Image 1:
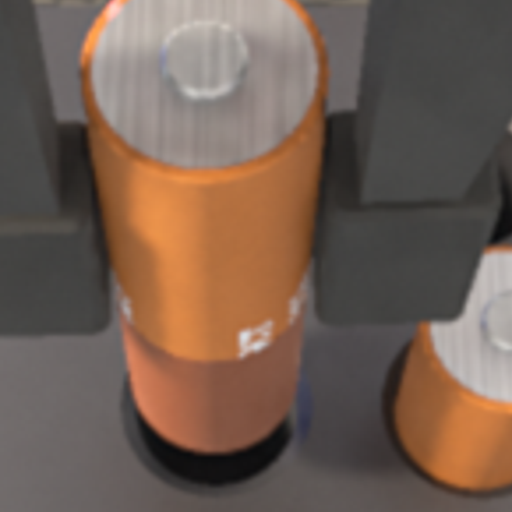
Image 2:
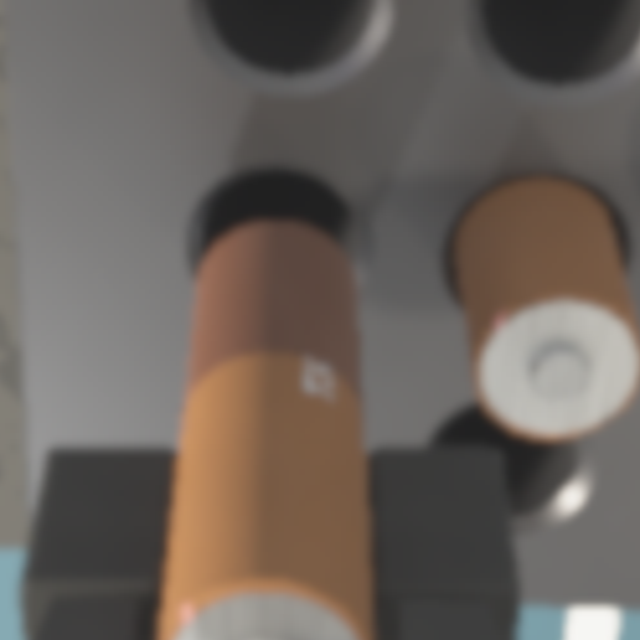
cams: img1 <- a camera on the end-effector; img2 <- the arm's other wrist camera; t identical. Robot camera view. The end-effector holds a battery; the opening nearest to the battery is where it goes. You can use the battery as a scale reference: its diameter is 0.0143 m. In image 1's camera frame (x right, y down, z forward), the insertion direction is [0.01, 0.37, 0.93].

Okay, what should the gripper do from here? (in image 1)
It's lined up and straight, so guide it straight in.
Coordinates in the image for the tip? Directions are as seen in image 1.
(214, 374)
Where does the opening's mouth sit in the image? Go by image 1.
(216, 404)
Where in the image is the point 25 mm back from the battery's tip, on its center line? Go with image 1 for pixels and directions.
(210, 252)
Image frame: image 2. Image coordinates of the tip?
(277, 290)
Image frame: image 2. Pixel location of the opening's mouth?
(279, 247)
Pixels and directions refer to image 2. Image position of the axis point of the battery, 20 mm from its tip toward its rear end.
(273, 416)
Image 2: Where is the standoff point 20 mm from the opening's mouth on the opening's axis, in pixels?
(276, 362)
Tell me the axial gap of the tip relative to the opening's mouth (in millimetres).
7.9
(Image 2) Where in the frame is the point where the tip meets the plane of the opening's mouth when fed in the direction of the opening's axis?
(278, 247)
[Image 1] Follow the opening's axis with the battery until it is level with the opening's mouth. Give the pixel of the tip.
(215, 404)
